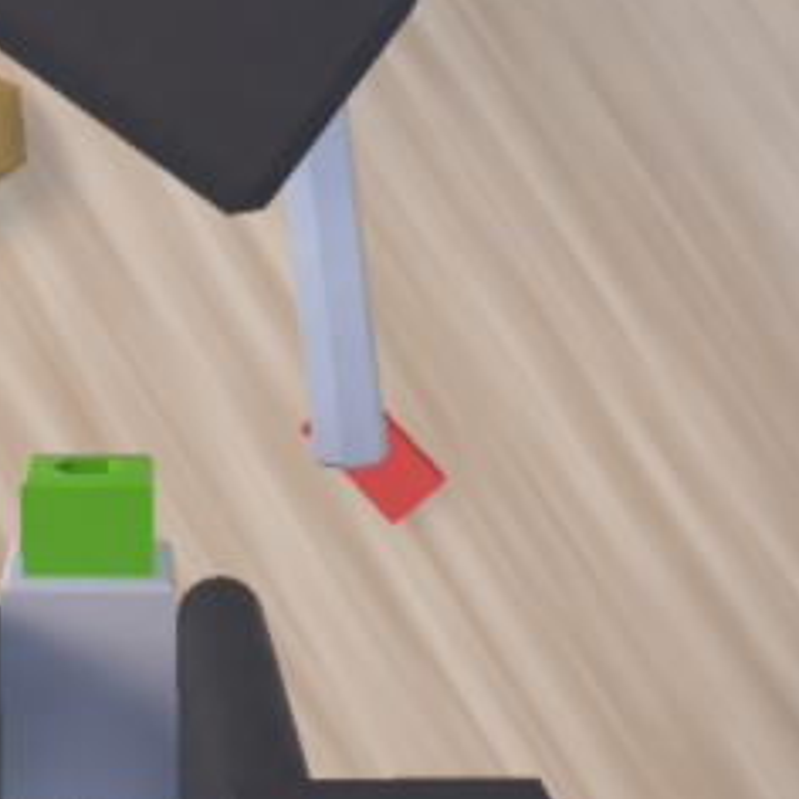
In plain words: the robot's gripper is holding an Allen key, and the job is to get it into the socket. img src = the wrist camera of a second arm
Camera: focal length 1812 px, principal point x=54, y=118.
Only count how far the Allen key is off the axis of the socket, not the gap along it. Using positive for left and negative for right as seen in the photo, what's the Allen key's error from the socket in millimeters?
-18.4 mm
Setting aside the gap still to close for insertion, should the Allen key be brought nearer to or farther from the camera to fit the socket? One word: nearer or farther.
farther
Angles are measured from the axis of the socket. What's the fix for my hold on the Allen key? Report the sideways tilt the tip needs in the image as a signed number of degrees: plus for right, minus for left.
-6°
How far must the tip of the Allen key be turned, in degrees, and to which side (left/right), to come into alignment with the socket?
6 degrees, left
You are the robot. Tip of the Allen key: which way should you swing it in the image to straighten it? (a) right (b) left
b
